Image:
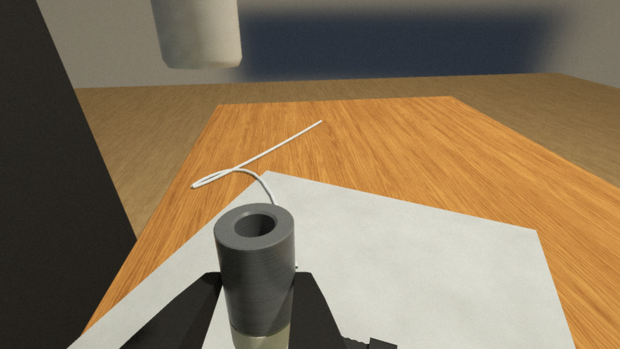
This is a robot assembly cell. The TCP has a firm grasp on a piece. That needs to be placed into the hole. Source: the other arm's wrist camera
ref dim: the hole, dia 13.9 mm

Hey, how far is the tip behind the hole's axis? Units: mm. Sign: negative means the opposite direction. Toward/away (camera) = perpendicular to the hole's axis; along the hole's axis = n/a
-39.8
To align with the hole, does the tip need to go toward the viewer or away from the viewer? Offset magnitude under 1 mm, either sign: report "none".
Away
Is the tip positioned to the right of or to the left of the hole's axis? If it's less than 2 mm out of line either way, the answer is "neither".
Left
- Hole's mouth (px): [254, 222]
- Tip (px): [204, 65]
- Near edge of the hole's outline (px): [256, 235]
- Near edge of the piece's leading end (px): [202, 69]
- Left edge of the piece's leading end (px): [168, 66]
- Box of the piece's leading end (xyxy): [168, 62, 238, 69]
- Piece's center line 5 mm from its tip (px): [198, 24]
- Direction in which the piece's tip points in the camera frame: [0.00, 0.90, 0.43]
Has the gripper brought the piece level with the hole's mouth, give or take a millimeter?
No
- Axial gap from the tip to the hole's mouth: 54.1 mm
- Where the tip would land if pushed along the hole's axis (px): [243, 330]
